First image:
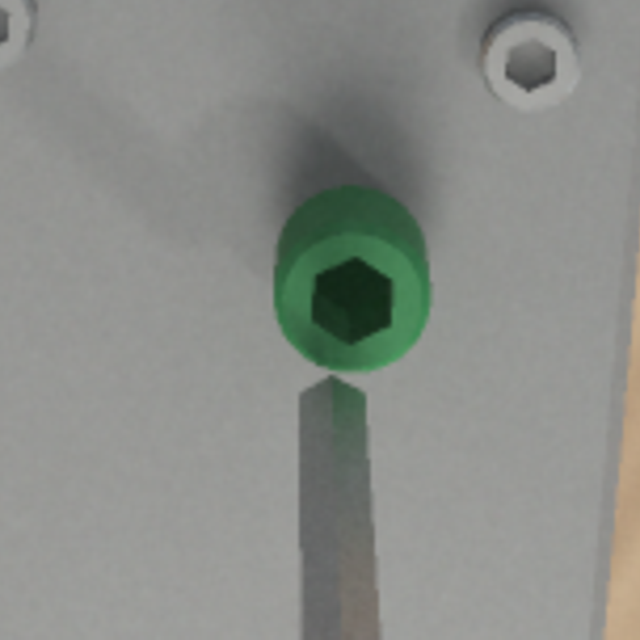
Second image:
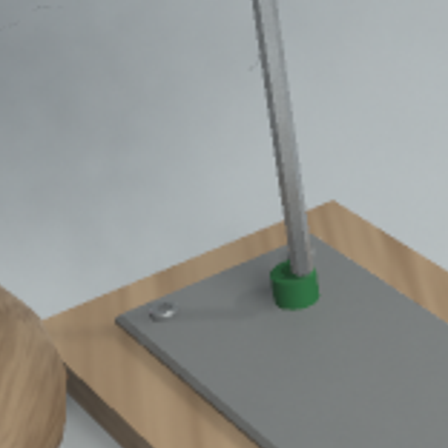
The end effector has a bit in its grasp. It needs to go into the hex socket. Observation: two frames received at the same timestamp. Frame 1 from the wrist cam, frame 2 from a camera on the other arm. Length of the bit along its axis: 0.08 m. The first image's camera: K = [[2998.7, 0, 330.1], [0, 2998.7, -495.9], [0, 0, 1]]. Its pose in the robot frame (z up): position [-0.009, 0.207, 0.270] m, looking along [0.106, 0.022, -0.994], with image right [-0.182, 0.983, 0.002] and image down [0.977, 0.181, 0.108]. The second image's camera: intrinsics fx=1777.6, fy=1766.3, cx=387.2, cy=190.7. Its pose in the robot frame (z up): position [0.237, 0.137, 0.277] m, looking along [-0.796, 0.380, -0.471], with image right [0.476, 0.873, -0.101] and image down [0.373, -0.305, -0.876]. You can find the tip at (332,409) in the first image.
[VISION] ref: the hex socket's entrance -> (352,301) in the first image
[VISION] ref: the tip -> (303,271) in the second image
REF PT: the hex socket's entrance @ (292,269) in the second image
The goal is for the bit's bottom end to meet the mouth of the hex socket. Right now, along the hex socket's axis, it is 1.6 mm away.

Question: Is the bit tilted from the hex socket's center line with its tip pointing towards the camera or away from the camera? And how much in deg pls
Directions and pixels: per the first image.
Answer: 1 degree away
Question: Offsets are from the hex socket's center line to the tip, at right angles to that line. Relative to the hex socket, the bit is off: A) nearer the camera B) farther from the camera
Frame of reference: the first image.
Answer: B
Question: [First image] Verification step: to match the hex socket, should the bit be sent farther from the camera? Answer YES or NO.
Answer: NO
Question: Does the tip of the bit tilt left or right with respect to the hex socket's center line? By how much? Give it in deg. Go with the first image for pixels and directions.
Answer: 1 degree left
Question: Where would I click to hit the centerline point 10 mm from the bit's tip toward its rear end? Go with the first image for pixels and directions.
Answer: (335,515)
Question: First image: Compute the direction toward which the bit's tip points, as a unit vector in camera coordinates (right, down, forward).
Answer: [-0.01, -0.09, 1.00]
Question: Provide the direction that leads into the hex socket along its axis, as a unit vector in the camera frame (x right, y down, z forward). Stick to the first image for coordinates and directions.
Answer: [0.00, -0.11, 0.99]
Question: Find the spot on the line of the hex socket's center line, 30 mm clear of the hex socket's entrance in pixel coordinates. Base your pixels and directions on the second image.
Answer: (263,77)
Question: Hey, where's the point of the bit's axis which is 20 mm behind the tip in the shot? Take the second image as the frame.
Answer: (284,142)
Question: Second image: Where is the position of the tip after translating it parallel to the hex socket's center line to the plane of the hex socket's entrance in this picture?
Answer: (304,281)
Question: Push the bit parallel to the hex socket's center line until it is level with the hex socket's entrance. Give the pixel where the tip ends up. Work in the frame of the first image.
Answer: (332,394)
